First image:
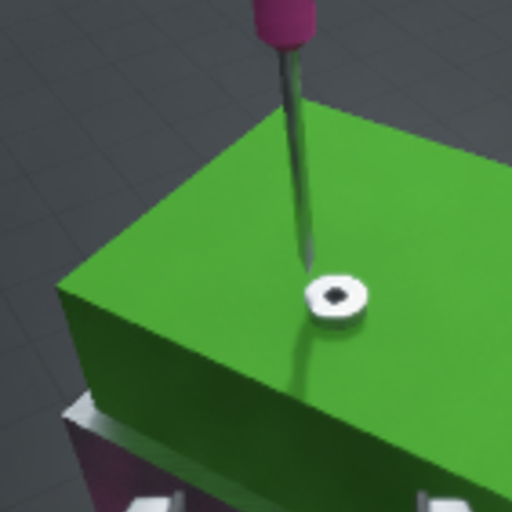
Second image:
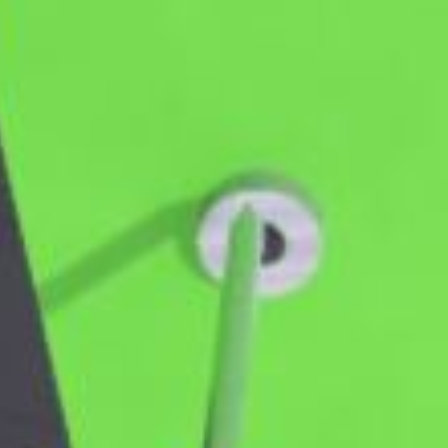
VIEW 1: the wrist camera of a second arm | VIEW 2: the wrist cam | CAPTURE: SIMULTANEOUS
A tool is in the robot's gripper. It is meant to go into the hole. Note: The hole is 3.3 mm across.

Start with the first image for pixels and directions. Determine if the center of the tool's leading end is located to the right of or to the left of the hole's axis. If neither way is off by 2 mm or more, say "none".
Left
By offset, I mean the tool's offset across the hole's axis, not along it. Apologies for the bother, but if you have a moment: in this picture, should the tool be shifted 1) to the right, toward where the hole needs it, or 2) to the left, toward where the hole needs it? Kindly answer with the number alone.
1
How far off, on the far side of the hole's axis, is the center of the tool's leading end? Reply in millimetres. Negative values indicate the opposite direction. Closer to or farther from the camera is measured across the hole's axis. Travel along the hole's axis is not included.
2.5
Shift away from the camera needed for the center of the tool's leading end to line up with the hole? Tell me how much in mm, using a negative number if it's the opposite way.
-2.5
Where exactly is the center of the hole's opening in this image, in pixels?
[335, 295]
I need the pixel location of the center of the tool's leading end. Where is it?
[308, 274]
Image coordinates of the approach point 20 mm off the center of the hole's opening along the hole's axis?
[326, 162]
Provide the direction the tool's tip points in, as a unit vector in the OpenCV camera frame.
[0.03, 0.71, 0.71]
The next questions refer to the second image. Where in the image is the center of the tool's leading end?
[249, 203]
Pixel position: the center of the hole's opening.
[260, 244]
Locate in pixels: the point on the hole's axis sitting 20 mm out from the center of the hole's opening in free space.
[239, 436]
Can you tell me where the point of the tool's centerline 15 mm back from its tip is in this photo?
[233, 344]
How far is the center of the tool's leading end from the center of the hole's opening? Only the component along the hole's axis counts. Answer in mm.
1.7 mm
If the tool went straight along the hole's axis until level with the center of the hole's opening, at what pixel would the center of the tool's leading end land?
[251, 187]
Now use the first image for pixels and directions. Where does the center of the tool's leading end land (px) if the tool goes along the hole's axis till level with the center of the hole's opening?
[309, 284]
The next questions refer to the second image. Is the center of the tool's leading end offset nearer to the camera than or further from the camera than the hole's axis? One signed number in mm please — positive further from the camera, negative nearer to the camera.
-3.9
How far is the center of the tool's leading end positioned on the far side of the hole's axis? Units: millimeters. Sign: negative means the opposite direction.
-3.9
